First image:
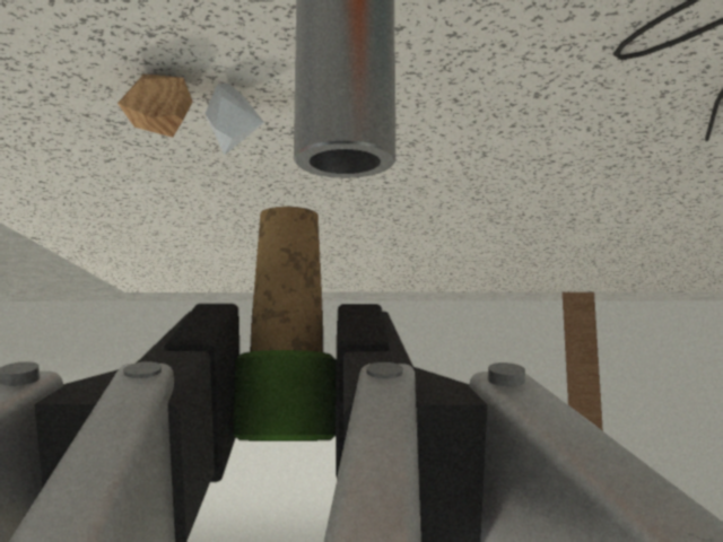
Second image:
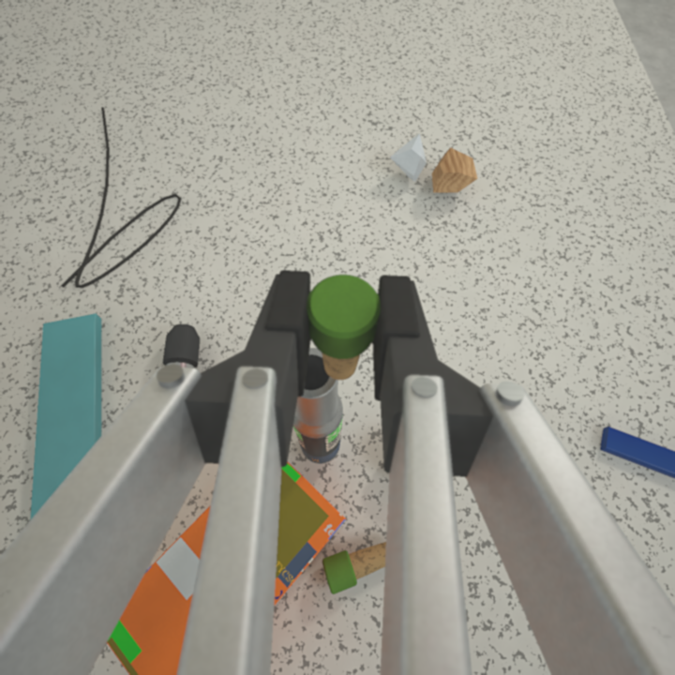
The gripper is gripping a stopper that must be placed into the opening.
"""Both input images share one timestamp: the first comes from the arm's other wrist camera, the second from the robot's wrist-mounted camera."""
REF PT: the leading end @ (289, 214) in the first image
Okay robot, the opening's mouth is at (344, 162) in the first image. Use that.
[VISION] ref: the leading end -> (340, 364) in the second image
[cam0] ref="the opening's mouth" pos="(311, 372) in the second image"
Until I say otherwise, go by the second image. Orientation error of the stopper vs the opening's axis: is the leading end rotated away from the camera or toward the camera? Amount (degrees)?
0°
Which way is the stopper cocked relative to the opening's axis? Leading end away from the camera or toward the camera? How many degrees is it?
0°
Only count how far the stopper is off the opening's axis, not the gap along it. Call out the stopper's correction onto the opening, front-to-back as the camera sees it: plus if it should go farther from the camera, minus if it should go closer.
+2 mm
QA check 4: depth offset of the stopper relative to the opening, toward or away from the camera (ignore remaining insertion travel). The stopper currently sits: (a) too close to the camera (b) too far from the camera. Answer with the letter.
a
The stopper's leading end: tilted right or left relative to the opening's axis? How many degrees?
0°
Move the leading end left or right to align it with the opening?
left
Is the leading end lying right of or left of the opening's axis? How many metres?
0.010 m right
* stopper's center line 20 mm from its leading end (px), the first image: (287, 326)
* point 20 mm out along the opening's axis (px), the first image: (344, 270)
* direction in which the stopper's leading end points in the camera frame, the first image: [0.00, -0.98, 0.19]
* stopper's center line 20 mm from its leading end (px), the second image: (341, 338)
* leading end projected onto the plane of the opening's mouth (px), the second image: (340, 375)
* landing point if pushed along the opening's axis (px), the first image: (290, 160)
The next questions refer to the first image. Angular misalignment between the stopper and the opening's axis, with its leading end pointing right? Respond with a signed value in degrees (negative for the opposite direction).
0
